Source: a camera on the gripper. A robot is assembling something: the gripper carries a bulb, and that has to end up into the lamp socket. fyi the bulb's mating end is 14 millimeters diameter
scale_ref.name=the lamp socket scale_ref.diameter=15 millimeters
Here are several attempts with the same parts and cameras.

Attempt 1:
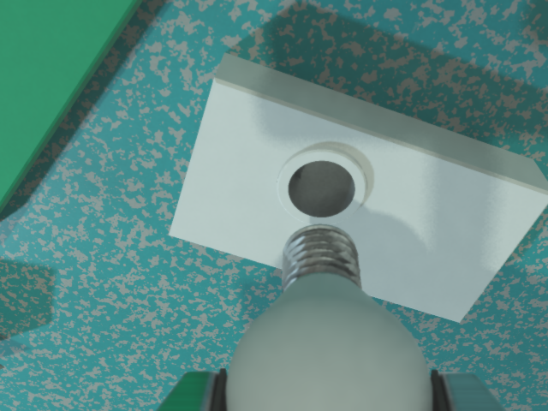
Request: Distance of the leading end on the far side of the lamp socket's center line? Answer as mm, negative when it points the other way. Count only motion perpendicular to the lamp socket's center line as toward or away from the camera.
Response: -1.8
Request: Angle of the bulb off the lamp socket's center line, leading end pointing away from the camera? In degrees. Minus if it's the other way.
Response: -1
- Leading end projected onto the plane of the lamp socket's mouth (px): (319, 183)

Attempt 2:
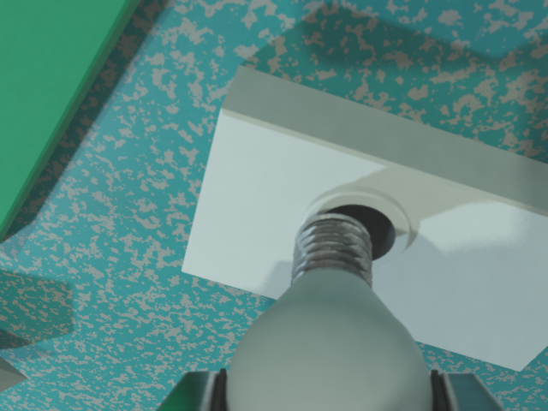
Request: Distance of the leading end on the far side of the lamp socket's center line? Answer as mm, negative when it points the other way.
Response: -0.7
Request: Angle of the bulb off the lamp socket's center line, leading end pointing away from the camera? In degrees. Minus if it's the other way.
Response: 0
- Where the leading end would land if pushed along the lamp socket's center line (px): (333, 230)
